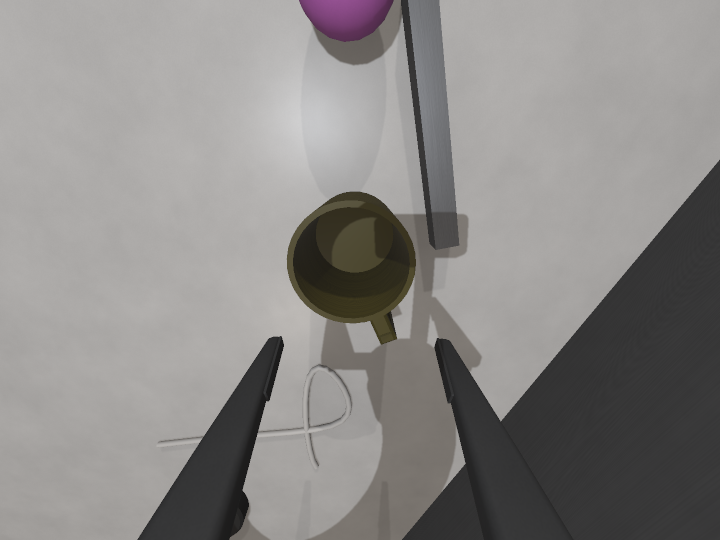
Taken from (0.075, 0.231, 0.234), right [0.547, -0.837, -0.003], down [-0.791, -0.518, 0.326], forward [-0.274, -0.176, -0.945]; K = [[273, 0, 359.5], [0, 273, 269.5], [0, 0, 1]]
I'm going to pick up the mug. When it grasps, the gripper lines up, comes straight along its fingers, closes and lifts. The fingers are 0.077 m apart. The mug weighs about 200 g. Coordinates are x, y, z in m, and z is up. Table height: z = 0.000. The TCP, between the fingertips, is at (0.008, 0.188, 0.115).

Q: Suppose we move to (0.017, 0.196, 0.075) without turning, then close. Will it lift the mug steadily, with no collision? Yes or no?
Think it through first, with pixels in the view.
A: Open fingertips: (295, 288) and (417, 289)
Their height above the table: 0.075 m
Way in: clear.
The fingers overlap it by 0.014 m from their tips.
Width at the pads: 0.064 m
Once gripped, the pads press on it about 30° from head-on.
Weight: about 200 g
Center of mass: (356, 253)
The pads can hold that.
Answer: Yes
